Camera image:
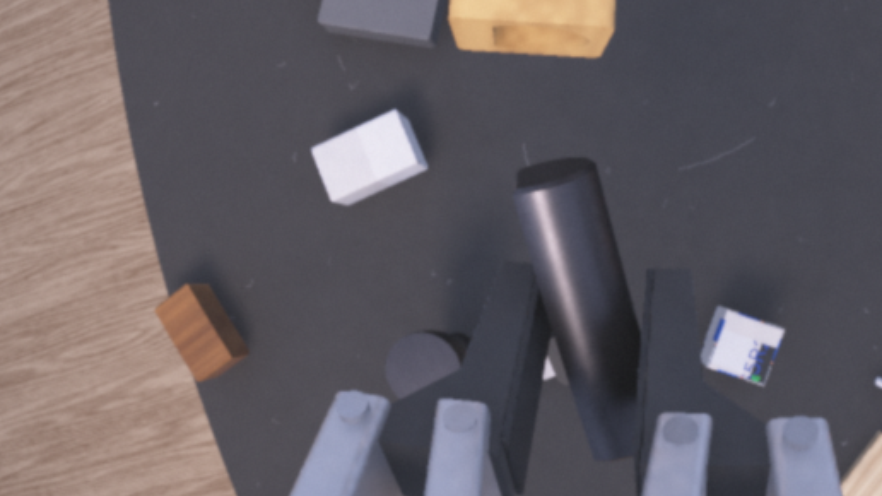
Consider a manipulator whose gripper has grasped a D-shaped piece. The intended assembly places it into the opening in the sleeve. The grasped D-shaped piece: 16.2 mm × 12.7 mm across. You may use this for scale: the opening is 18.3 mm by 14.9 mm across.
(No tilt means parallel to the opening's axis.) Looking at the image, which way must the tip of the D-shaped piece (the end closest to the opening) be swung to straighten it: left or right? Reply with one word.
right
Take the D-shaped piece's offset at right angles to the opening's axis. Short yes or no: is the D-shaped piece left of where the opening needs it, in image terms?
No
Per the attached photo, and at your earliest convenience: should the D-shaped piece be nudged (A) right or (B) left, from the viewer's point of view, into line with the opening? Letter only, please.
B
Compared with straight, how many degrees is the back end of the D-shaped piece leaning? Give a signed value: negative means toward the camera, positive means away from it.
+15°
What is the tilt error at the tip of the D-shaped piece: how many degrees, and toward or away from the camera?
15° toward the camera
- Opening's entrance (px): (530, 39)
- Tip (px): (542, 172)
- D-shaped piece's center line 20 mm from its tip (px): (576, 294)
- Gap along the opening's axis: 20 mm
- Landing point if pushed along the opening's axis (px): (548, 38)
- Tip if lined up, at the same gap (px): (523, 171)
